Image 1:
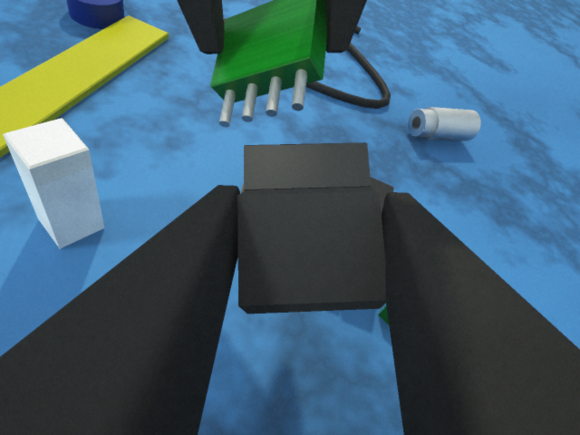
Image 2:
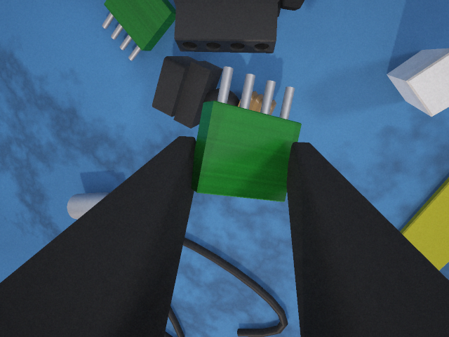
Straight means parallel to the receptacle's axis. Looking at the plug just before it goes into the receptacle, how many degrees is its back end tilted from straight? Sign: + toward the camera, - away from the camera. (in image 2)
-8.3°

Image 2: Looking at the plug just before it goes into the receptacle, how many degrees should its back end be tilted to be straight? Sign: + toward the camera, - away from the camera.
+8.3°

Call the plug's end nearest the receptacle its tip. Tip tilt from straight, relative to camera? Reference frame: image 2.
8.3° toward the camera.

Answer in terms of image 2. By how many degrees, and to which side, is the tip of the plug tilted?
8.5° to the right

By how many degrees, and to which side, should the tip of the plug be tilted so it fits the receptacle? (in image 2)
8.5° to the left

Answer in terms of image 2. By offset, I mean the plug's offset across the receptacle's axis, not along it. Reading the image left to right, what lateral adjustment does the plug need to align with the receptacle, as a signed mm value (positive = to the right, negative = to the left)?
-12.3 mm
